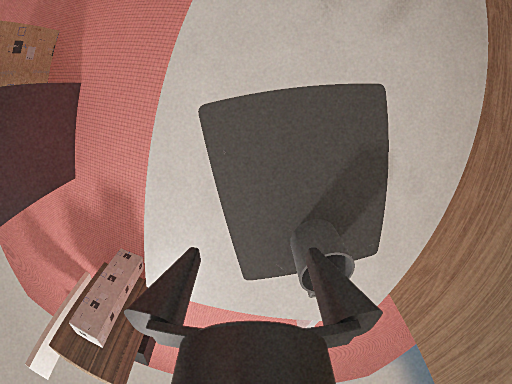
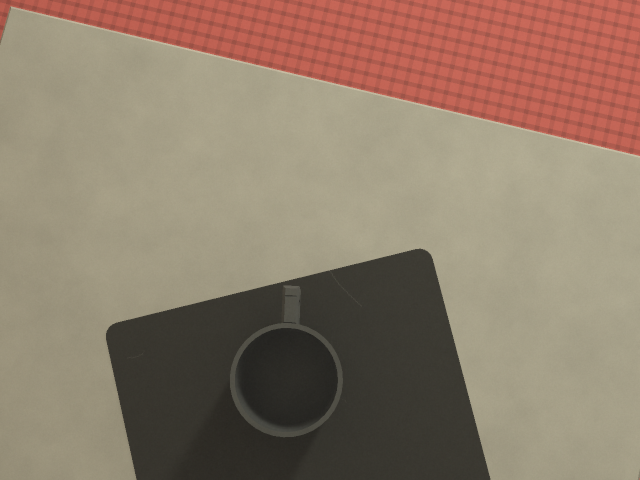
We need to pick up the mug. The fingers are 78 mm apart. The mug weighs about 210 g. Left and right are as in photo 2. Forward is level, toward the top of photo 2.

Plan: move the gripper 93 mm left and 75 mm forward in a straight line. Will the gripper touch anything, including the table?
No
